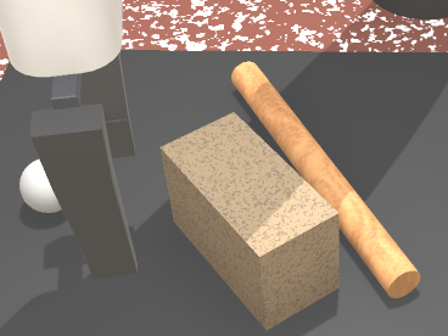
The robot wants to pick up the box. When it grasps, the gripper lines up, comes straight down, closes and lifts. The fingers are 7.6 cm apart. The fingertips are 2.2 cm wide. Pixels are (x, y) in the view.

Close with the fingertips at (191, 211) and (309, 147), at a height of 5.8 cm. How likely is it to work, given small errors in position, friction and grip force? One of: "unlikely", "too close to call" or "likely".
too close to call
